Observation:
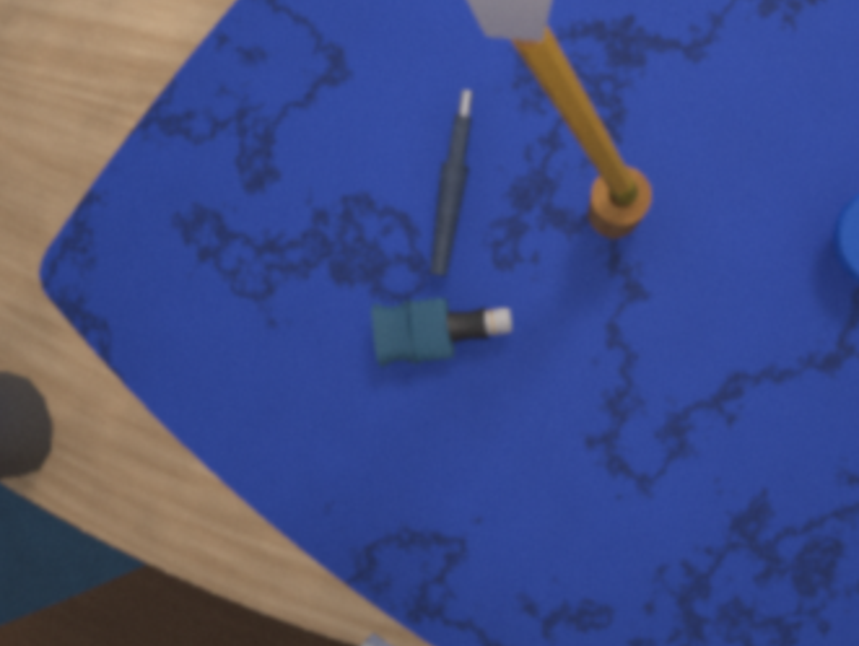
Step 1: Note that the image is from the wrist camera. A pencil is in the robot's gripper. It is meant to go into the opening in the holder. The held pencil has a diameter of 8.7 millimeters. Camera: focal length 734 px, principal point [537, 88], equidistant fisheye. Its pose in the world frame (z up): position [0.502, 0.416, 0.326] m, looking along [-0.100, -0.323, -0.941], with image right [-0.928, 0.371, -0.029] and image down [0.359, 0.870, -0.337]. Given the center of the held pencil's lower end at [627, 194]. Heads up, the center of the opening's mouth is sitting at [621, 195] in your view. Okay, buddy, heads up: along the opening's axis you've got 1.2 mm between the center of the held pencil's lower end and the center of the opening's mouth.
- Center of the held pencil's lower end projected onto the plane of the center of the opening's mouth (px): [626, 195]

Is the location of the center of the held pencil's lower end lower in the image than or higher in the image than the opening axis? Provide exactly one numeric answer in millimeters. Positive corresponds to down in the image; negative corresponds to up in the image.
0

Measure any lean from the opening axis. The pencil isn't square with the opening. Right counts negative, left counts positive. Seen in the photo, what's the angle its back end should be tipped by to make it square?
-16°

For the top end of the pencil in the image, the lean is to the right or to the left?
left

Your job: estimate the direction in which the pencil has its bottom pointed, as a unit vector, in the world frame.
[-0.20, 0.23, -0.95]

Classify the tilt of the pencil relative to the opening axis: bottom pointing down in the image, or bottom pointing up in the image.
Down

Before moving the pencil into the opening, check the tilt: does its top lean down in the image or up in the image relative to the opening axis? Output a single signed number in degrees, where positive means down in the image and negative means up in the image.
-8

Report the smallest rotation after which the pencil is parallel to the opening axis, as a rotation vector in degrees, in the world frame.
[-13, -12, 0]

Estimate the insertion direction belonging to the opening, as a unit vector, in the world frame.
[0.00, 0.00, -1.00]

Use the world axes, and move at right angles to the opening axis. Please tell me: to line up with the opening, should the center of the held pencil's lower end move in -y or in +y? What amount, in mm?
1 mm -y
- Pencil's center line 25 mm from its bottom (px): [612, 169]
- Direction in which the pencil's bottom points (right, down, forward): [0.30, 0.45, 0.84]
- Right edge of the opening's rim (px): [635, 194]
